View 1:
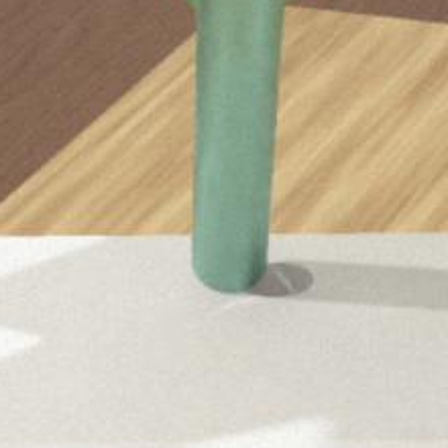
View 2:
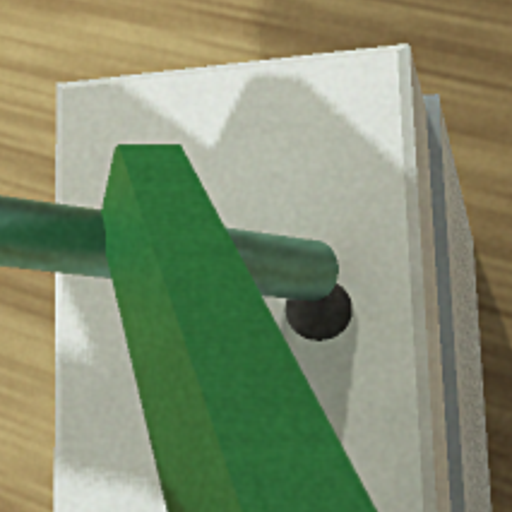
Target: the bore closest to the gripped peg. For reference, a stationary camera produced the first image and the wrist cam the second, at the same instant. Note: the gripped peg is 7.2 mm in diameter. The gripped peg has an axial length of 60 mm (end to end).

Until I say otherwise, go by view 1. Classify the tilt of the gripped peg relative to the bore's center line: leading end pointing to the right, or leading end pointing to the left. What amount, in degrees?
left, 2 degrees

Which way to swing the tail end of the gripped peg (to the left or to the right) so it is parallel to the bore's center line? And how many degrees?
left, 2 degrees
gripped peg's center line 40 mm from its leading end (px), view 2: (47, 236)
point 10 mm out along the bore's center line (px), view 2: (305, 293)
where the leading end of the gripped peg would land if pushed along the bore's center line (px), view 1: (229, 280)
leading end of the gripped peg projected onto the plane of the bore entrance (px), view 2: (315, 274)
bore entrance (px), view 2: (318, 309)

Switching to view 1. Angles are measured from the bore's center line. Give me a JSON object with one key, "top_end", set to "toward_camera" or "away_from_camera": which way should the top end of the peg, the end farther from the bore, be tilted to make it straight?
{"top_end": "away_from_camera"}
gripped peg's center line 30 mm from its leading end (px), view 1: (237, 73)
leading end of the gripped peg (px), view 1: (229, 261)
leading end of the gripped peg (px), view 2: (313, 270)
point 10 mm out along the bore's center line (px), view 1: (272, 182)
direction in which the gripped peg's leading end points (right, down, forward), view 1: [-0.01, 0.53, 0.84]
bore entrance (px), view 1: (274, 279)

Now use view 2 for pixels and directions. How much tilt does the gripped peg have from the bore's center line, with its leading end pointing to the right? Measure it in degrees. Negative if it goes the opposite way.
+32
